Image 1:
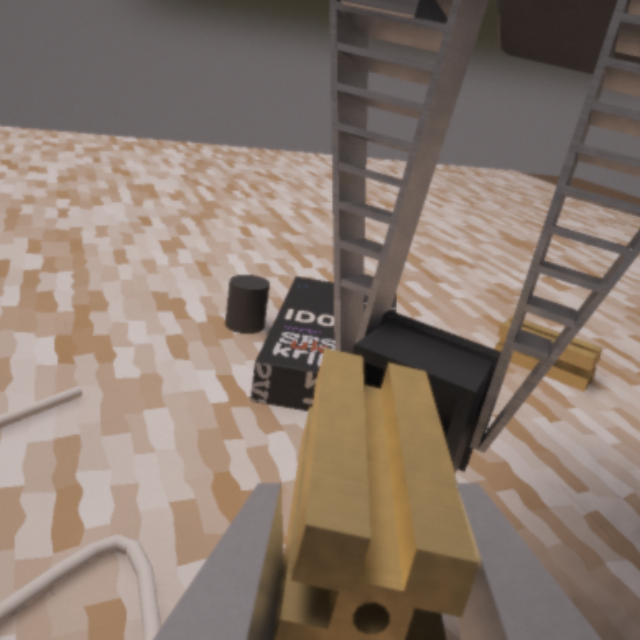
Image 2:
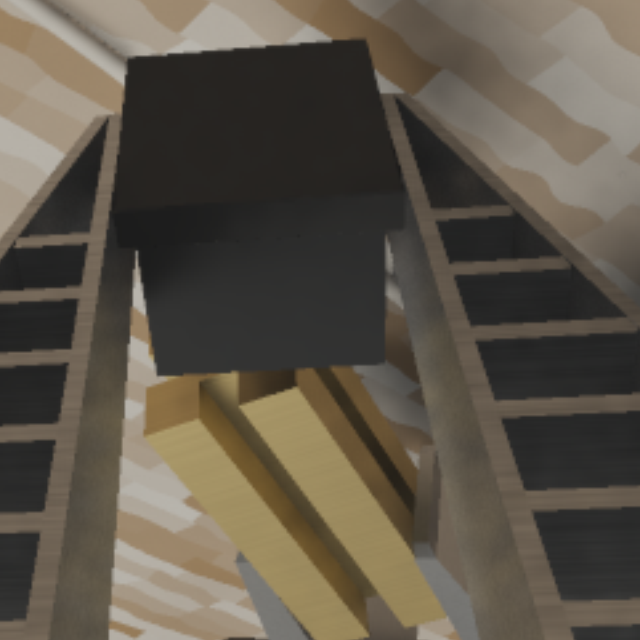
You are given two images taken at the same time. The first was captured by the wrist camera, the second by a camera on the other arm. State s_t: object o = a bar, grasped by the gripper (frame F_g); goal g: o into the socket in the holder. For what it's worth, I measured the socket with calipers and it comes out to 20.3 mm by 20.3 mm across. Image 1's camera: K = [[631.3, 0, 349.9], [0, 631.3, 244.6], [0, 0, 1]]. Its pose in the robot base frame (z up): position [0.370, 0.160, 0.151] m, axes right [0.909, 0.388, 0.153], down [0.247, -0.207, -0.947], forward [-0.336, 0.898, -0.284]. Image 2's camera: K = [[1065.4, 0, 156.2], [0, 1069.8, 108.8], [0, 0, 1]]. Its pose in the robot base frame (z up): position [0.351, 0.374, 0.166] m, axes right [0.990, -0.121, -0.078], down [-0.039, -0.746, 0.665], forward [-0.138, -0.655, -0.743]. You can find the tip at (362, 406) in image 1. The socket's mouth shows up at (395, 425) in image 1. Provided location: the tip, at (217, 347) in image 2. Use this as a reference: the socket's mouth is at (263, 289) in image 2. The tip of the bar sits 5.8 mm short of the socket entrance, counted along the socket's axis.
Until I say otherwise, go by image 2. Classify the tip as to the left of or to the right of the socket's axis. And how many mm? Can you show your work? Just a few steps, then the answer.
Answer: Tip at (217, 347), socket at (263, 289)
Gap along the axis ≈ 5.8 mm
Pushed straight in, it lands at (213, 314)
Its miss has a component of 52.0 px to the left
Scale that way ≈ 8.2 px/mm
Offset = 52.0 / 8.2 = 6.3 mm
So: Left, 6.3 mm
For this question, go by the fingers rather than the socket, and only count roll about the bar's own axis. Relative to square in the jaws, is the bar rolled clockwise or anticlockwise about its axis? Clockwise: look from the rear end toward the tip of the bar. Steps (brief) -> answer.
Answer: Across its tip, its midline runs from (147, 371) to (291, 321)
Square in the fingers, that would run from (150, 356) to (290, 337)
So it's rolled about 14° clockwise
So: Clockwise
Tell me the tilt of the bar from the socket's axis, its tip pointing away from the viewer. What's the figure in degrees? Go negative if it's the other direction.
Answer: 1
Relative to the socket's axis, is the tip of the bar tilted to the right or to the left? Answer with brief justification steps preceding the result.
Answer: Tip at (217, 347)
50 mm back along its center line: (371, 557)
If it were straight, that would be at (243, 576)
The difference has a component of 128.3 px to the right
At about 6.74 px/mm, that's 128.3 / 6.74 = 19.0 mm
Its rear end leans asin(19.0 / 50) = 22° that way, so its tip points to the left
So: Left
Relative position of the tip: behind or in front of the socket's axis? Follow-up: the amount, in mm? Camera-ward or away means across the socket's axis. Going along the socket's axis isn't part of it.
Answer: In front, 3.5 mm
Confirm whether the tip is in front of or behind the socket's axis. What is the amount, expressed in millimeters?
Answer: In front, 3.5 mm
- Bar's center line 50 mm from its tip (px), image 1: (370, 601)
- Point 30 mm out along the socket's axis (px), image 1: (338, 494)
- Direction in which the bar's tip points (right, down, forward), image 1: [0.00, -0.21, 0.98]
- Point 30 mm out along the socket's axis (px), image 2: (275, 444)
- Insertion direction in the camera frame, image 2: [-0.11, -0.82, -0.57]
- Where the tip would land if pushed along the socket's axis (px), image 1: (372, 397)
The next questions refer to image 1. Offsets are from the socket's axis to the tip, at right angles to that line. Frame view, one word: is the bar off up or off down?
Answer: up
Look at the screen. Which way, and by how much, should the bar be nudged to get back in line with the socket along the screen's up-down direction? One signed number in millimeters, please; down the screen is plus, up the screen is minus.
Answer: +5.2 mm
